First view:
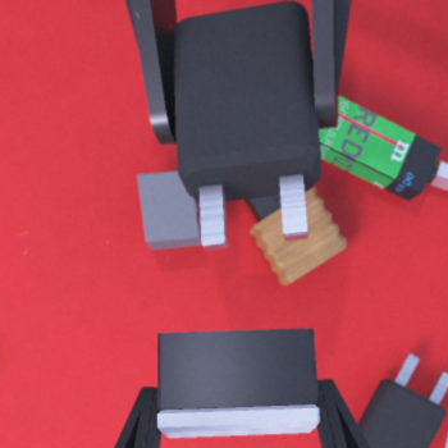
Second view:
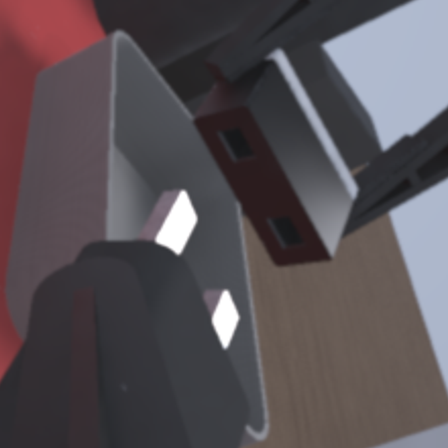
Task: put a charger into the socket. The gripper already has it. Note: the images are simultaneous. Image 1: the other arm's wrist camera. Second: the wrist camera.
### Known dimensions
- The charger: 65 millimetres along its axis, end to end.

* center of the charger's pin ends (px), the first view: [254, 242]
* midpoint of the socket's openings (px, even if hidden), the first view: [236, 338]
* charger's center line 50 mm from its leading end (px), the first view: [245, 79]
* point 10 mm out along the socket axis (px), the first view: [235, 302]
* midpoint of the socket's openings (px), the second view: [261, 189]
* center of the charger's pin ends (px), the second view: [202, 253]
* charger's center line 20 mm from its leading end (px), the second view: [163, 335]
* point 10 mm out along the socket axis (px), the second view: [246, 220]
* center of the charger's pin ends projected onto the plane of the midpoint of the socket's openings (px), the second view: [248, 165]
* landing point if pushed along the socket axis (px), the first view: [259, 338]

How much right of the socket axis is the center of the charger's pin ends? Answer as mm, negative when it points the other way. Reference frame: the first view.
5.8

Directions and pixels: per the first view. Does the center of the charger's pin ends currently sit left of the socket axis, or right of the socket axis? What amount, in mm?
right, 5.8 mm

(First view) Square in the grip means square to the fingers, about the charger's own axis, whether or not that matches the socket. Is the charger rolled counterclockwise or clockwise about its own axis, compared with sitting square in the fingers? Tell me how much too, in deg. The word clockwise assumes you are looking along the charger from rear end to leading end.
counterclockwise, 6°

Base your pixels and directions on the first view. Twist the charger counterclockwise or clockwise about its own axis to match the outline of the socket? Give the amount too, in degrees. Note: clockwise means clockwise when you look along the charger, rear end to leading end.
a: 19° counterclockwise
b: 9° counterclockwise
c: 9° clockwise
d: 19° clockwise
b

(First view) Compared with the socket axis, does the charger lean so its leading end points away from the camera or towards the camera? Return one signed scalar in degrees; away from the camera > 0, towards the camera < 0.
2

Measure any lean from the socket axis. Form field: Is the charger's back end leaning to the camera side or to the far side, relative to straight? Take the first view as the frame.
The back end leans 2° to the camera side.

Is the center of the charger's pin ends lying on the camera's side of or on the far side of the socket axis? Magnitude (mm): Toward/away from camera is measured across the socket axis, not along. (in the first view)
far side, 0.2 mm

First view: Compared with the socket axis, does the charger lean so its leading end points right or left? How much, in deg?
right, 1°

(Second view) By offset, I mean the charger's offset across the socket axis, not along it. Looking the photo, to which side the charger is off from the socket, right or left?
Left

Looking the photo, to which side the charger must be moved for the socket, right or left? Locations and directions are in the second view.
Right
